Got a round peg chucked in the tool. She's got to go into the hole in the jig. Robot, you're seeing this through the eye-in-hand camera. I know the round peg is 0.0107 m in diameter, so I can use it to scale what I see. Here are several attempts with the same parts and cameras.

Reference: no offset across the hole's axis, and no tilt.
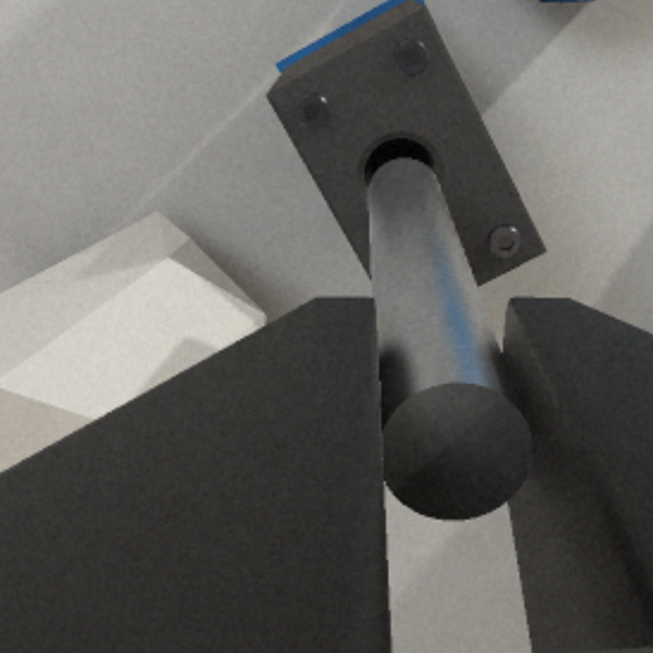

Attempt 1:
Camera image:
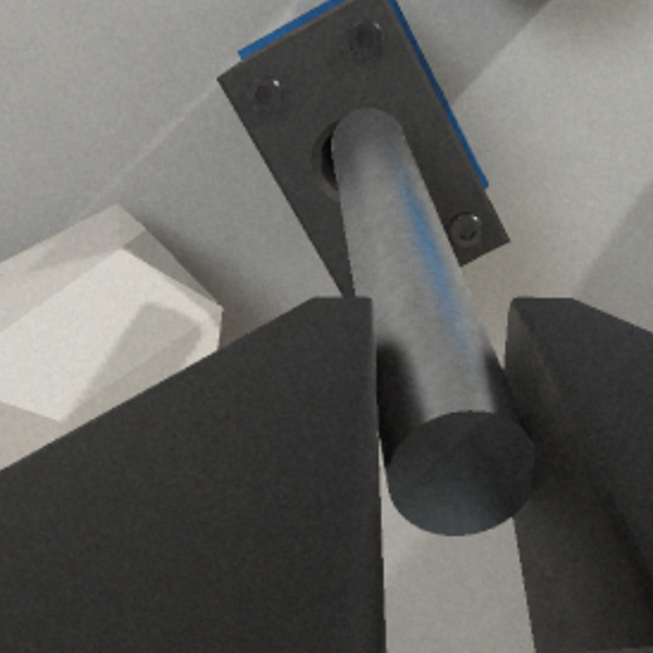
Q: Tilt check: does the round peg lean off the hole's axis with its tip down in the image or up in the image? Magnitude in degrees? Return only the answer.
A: Up, 7°

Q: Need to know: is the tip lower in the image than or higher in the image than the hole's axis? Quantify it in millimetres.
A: Higher, 4 mm

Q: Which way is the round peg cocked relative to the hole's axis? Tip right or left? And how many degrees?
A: Left, 4°

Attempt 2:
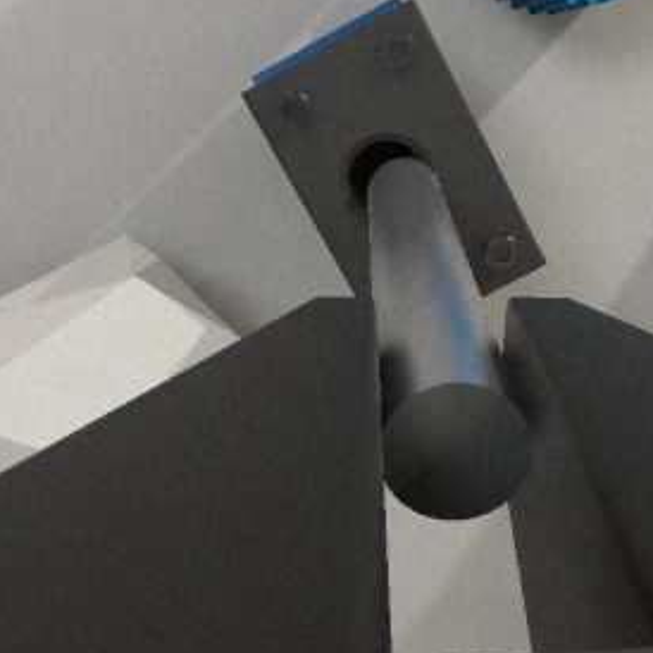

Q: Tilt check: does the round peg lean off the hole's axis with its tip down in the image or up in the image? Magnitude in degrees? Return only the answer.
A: Up, 4°

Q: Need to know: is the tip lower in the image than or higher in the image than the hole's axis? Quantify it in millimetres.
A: Lower, 2 mm

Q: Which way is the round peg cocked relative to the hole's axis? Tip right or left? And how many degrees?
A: Right, 1°

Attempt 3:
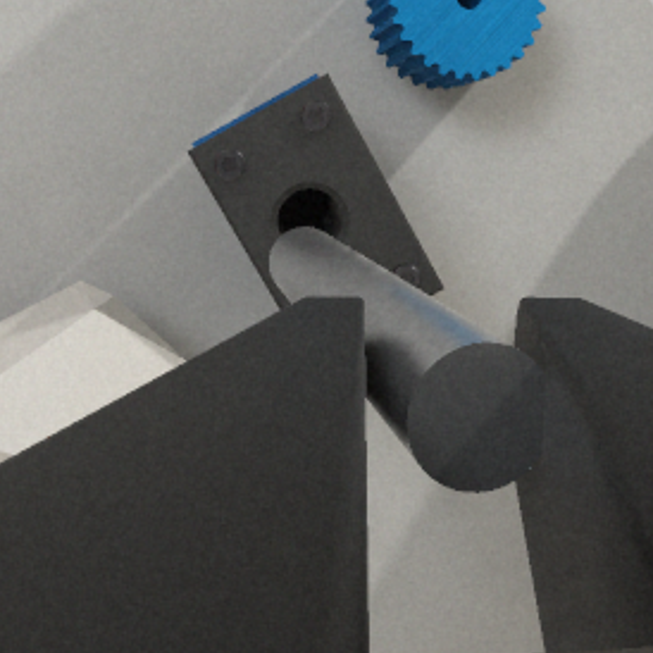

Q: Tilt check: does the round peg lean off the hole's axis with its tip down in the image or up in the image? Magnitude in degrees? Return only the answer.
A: 0°

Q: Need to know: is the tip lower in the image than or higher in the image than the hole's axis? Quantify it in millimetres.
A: Lower, 3 mm

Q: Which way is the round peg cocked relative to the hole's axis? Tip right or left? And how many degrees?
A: Left, 6°

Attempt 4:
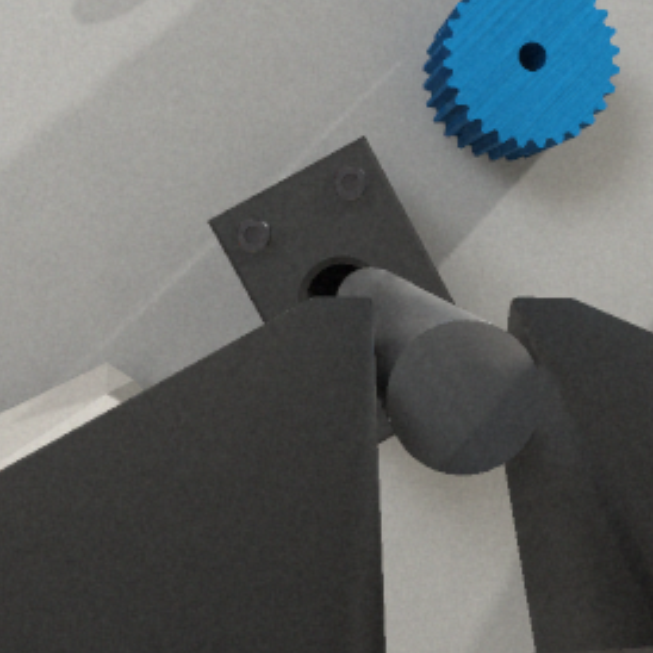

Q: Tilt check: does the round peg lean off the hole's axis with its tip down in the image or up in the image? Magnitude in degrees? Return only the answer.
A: 0°

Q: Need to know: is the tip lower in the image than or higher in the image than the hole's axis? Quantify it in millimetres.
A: 0 mm

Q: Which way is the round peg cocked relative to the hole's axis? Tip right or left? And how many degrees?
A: Left, 4°

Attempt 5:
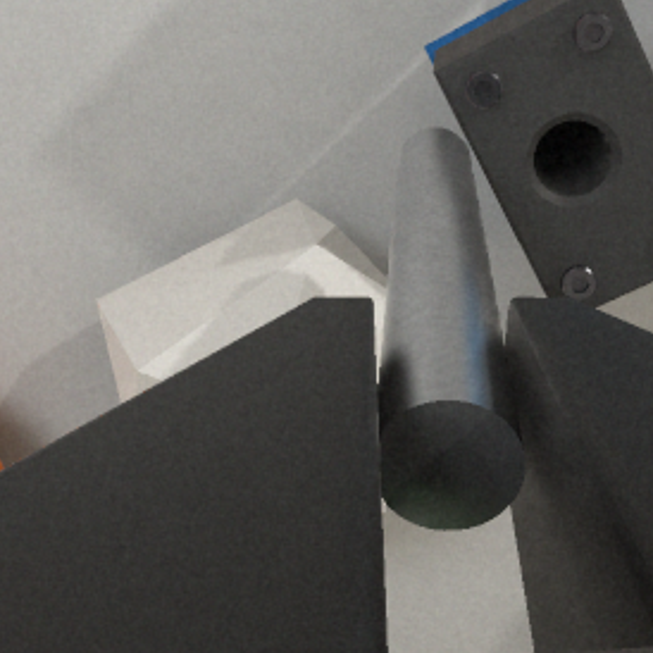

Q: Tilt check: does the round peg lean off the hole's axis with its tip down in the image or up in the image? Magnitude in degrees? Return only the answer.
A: Up, 5°

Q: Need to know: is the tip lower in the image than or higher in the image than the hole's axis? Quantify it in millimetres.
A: 0 mm

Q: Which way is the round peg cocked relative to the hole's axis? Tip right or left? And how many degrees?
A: Left, 1°

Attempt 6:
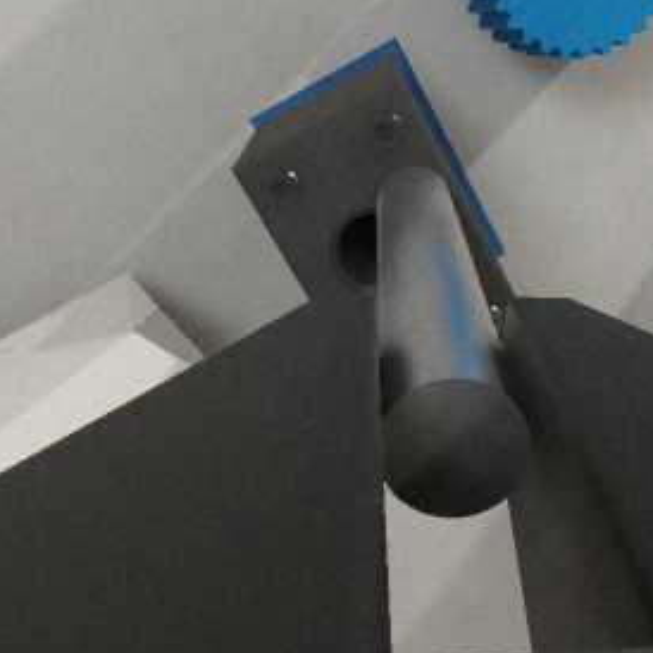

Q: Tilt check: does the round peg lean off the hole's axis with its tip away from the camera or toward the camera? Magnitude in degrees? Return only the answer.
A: Away, 1°

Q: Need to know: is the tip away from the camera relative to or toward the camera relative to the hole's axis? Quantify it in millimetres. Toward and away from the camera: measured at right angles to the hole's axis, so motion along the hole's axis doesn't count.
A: Toward, 7 mm

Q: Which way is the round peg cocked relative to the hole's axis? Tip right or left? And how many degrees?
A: Right, 1°
